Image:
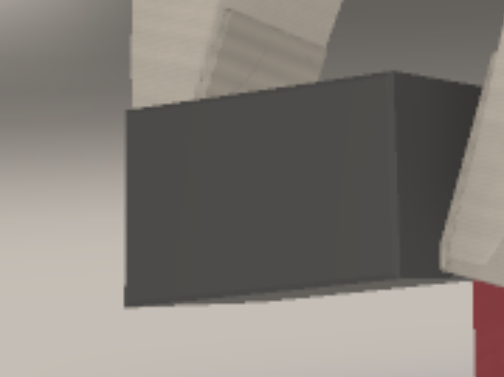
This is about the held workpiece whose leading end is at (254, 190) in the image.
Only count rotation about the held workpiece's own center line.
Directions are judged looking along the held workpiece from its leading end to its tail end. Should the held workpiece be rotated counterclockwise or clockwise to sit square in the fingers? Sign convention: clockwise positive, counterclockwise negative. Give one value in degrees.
15.6

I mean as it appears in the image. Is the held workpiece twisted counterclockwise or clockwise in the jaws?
counterclockwise

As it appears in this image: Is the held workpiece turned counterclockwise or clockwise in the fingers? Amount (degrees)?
15.6° counterclockwise

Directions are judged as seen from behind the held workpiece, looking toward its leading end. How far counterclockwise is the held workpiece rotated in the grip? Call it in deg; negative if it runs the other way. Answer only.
-15.6
